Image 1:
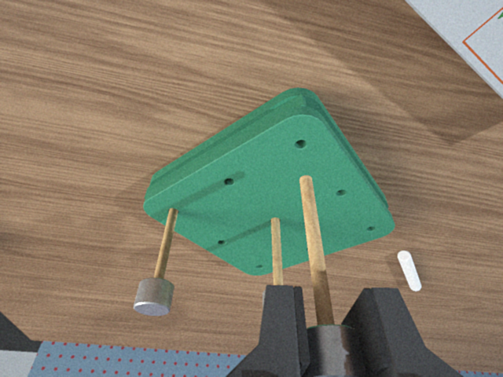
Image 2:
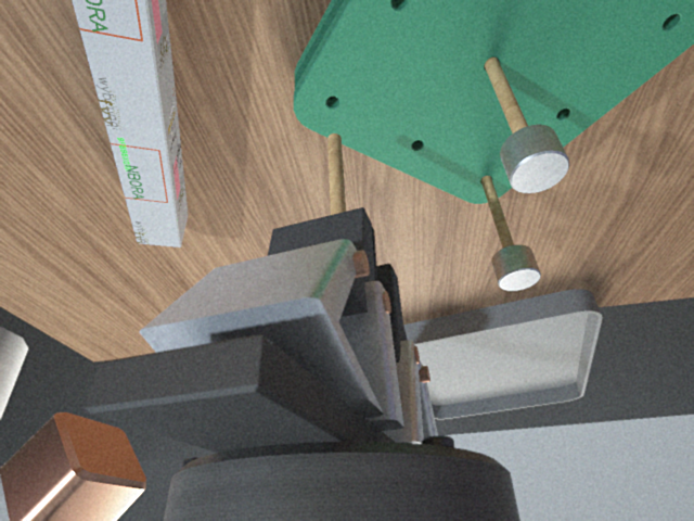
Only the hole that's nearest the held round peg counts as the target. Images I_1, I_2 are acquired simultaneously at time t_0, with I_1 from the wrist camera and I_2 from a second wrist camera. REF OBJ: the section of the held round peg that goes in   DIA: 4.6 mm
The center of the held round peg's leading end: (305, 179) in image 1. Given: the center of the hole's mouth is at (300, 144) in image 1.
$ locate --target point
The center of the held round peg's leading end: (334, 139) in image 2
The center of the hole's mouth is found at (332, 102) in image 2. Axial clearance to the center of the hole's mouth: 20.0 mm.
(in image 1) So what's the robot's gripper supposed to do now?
It's lined up and straight, so push it straight in.
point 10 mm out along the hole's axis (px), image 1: (303, 161)
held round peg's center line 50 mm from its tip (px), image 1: (324, 314)
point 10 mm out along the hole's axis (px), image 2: (333, 120)
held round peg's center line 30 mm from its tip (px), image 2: (338, 206)
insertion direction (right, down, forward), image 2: [-0.05, -0.82, 0.57]
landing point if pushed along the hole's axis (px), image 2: (332, 102)
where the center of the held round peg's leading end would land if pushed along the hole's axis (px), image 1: (300, 144)
